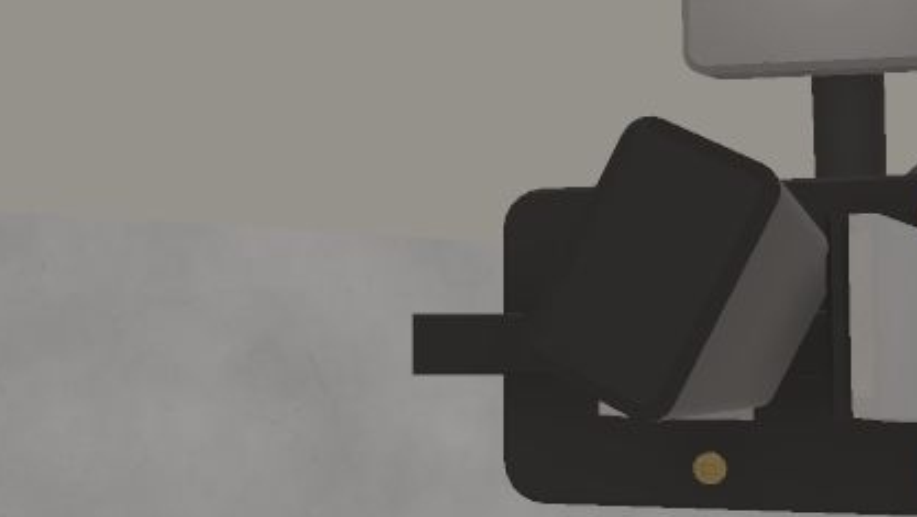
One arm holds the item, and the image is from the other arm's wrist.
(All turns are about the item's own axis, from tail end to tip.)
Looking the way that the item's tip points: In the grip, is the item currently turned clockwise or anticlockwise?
anticlockwise
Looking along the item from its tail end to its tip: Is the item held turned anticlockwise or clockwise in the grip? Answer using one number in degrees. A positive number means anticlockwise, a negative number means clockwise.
27.3
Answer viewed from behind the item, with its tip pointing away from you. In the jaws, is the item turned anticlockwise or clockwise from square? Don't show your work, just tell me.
anticlockwise
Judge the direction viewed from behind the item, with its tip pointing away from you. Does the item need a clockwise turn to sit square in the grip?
yes
